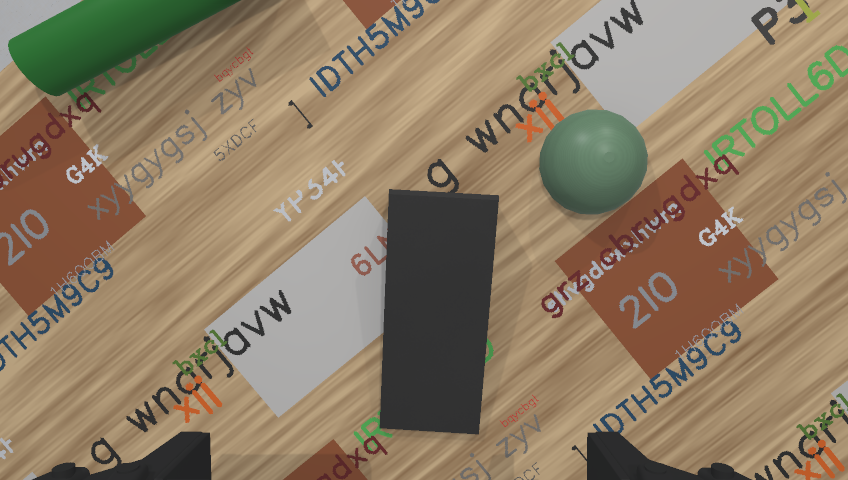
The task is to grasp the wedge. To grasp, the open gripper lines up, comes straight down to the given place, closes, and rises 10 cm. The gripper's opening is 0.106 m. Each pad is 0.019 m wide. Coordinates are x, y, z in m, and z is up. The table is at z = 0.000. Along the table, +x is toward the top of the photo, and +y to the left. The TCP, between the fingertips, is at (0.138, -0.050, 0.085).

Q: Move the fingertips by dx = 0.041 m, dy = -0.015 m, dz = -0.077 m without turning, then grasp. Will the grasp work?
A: Yes.

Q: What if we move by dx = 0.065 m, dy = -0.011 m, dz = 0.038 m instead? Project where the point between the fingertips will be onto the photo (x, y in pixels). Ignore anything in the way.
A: (439, 245)

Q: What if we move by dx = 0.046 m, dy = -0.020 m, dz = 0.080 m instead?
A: (517, 419)

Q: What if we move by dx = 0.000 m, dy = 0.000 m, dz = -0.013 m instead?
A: (400, 444)
